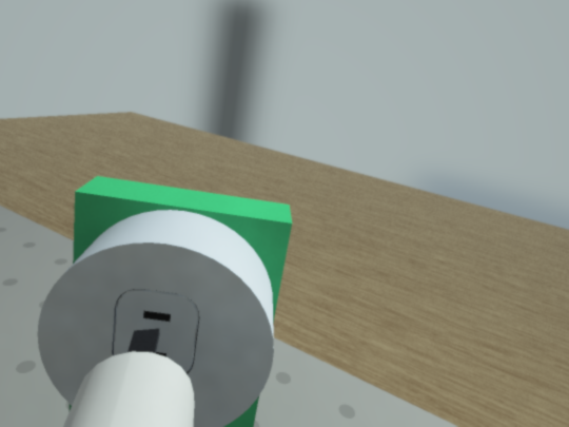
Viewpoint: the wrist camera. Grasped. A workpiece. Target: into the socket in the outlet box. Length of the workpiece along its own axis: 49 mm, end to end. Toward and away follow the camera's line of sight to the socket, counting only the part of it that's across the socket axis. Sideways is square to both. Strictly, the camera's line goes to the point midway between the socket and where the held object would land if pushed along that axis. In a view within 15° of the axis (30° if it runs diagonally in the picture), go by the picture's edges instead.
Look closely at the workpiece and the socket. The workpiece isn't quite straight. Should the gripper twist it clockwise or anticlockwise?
clockwise

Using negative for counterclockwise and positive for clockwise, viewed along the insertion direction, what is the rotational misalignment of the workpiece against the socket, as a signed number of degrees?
-9°

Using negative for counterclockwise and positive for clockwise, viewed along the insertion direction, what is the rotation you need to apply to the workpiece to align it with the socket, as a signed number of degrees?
+9°

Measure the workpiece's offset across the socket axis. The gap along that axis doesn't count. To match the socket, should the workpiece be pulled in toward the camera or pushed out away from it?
Pulled in

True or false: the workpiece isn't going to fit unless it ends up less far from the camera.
True

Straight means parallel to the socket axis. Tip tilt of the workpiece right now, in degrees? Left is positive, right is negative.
+6°

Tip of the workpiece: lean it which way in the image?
Right

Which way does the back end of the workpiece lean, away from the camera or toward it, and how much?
Toward the camera, 4 degrees.

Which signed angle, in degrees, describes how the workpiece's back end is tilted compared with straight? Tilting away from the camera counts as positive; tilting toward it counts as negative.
-4°
